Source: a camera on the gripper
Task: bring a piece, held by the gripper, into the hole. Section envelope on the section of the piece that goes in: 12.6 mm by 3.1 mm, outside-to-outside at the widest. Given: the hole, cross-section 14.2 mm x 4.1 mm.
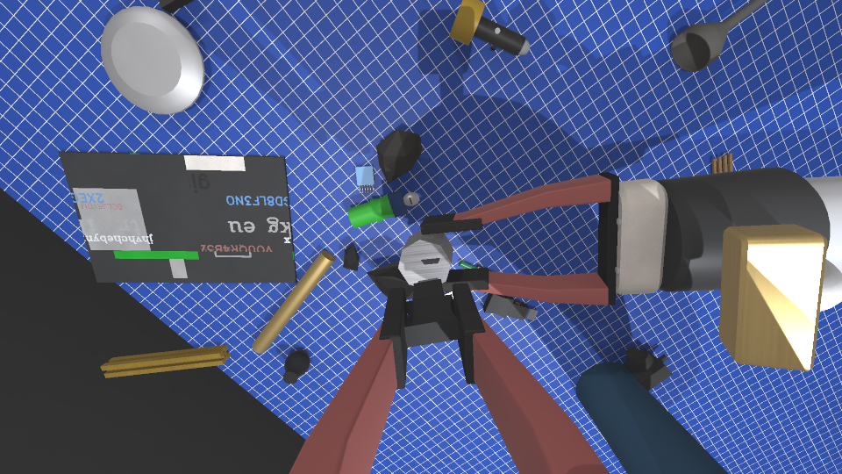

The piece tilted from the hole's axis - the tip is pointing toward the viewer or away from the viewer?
Away
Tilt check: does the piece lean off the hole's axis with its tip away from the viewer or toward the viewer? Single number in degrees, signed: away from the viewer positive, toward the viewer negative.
5
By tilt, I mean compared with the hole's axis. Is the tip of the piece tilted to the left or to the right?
The tip is tilted to the left.
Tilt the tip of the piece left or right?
Right
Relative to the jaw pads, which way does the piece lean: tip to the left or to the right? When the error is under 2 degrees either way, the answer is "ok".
ok
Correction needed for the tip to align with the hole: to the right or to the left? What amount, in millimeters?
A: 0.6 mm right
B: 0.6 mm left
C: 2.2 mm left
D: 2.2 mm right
C
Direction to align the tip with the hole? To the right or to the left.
Left
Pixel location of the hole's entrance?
(430, 261)
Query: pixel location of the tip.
(428, 281)
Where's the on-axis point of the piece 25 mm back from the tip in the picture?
(429, 299)
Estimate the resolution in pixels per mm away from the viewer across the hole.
1.3
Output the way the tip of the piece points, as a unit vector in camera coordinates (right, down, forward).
[-0.01, -0.28, 0.96]
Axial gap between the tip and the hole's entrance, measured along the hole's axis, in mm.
30.9 mm
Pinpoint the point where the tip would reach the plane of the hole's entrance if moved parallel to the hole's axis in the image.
(433, 262)
